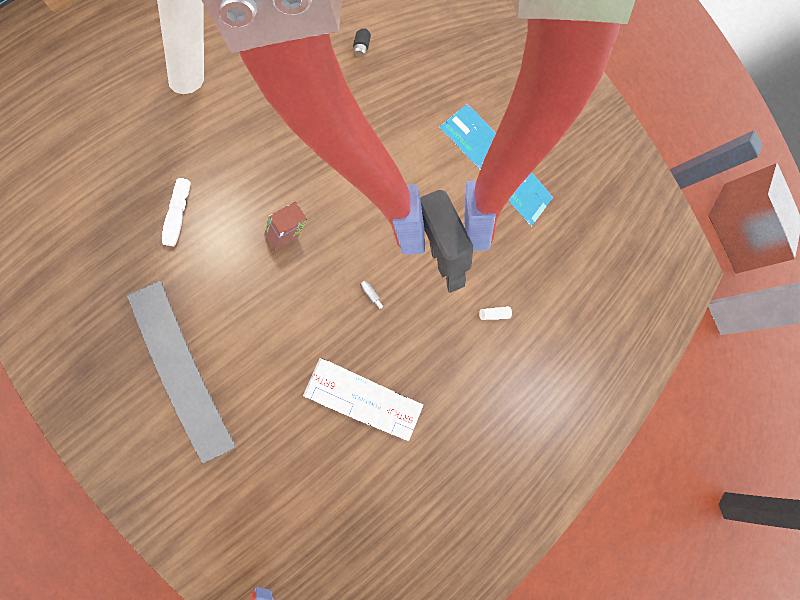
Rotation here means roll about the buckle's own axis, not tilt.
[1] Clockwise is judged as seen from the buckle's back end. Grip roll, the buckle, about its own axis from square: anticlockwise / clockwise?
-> Anticlockwise
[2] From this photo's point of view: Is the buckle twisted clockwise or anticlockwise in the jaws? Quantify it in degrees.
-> Anticlockwise, 21°
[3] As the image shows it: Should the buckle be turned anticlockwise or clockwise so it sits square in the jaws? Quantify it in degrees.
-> Clockwise, 21°
